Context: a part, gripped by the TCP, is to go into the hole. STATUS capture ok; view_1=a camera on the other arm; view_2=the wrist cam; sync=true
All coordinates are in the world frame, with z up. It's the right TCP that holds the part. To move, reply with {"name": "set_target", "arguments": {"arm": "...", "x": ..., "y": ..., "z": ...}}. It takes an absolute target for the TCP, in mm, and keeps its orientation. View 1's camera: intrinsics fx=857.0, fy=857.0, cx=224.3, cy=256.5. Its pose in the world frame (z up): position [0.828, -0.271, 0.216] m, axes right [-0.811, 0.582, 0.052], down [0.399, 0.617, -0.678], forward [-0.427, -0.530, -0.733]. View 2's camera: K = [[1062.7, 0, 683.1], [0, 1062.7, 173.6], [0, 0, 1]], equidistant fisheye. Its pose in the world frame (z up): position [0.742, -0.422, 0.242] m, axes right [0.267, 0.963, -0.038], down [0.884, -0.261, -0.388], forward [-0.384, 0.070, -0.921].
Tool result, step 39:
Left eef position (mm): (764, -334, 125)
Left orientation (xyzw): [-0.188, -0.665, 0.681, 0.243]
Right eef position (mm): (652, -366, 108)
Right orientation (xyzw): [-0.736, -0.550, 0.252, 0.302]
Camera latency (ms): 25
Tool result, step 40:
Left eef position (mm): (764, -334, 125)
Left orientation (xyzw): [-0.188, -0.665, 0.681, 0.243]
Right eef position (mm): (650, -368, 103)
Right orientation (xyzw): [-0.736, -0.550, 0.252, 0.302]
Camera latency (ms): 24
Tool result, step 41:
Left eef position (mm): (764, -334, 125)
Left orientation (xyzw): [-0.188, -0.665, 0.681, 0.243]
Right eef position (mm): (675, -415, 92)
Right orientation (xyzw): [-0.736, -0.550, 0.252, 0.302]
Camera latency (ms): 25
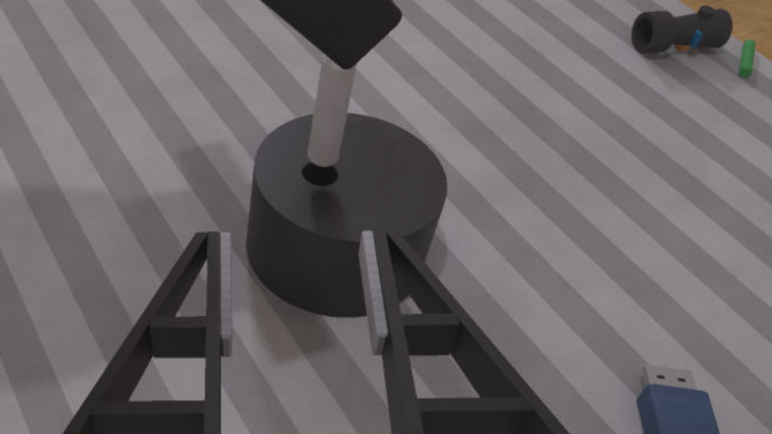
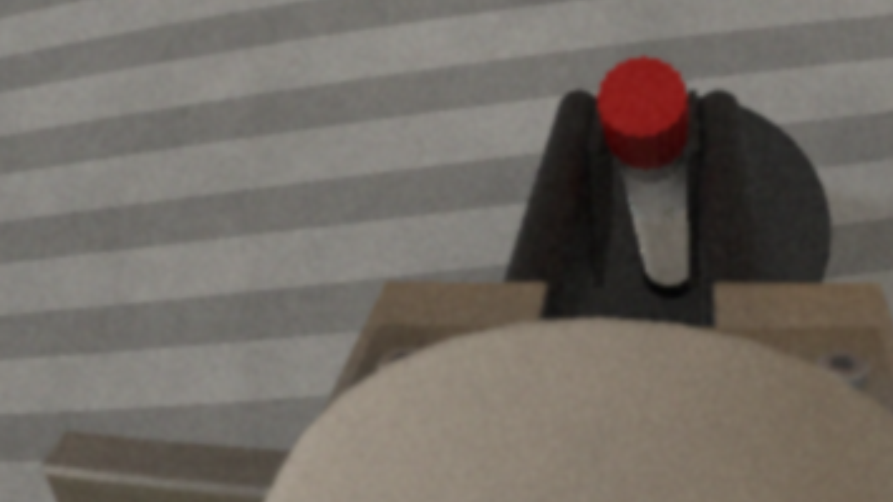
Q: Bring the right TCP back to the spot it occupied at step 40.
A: {"name": "set_target", "arguments": {"arm": "right", "x": 650, "y": -368, "z": 103}}

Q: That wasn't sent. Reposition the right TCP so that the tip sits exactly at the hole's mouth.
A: {"name": "set_target", "arguments": {"arm": "right", "x": 675, "y": -415, "z": 85}}
